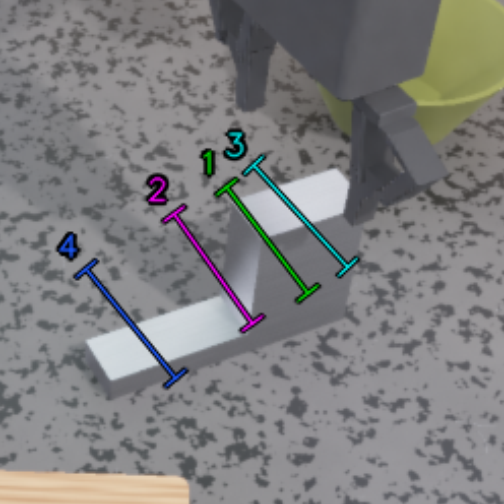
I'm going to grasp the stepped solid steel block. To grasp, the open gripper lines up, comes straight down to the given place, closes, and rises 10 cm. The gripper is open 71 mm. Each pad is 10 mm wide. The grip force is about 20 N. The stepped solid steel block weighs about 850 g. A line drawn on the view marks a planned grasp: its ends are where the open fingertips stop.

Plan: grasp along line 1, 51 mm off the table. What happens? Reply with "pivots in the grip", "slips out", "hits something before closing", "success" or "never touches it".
success
